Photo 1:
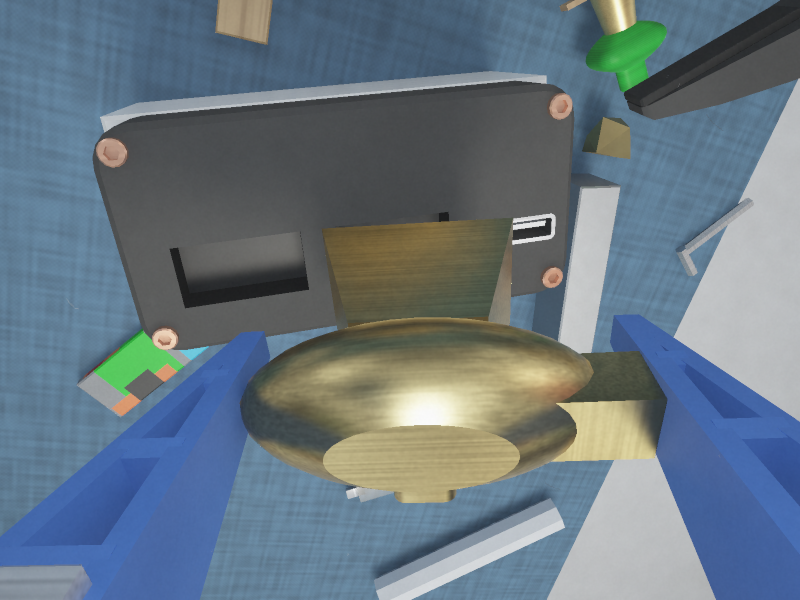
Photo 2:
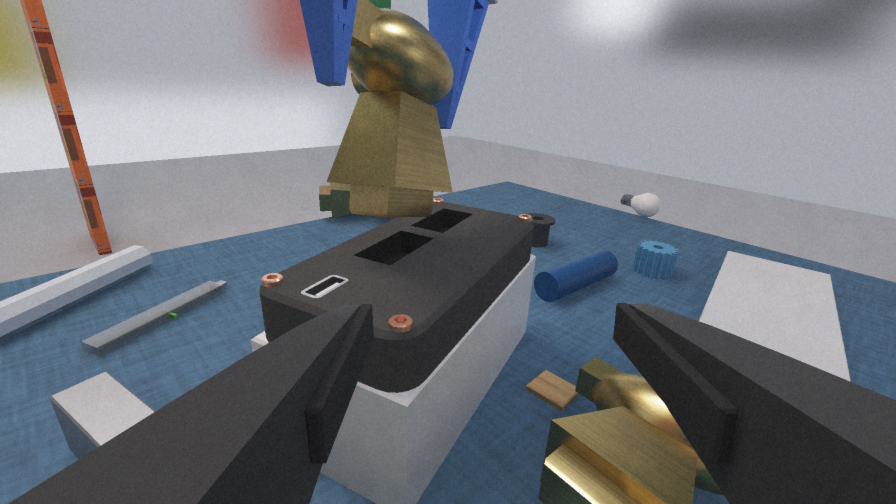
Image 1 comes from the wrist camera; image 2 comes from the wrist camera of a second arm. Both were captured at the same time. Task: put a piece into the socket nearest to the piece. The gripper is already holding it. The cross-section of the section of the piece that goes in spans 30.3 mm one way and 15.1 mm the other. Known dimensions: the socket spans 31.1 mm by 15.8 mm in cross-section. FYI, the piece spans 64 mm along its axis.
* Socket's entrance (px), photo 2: [396, 246]
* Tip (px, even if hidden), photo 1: [419, 258]
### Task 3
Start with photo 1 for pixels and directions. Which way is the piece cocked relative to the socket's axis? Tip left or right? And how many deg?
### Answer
14° right
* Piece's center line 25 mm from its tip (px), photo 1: [419, 313]
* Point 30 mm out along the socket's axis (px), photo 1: [421, 293]
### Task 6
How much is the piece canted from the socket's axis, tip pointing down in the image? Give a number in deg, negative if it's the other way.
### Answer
-6
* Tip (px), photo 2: [393, 215]
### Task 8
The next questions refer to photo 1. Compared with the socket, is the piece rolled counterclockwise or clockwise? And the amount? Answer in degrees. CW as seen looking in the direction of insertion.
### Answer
1° counterclockwise
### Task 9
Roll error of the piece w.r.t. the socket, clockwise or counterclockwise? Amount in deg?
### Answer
1° counterclockwise
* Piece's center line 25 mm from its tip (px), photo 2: [397, 143]
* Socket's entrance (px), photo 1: [392, 248]
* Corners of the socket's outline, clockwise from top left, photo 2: [352, 255], [401, 230], [434, 238], [390, 265]
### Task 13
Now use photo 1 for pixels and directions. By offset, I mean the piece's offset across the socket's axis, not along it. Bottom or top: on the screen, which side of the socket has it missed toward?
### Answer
top
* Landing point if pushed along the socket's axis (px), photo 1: [406, 241]
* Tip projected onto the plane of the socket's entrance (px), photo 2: [393, 250]
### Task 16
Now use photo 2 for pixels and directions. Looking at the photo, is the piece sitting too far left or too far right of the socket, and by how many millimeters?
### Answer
Too far left, 1 mm
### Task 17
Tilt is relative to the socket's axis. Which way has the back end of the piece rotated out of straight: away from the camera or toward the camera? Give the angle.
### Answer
Away from the camera, 15°
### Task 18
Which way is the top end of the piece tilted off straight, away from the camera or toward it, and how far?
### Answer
Away from the camera, 15 degrees
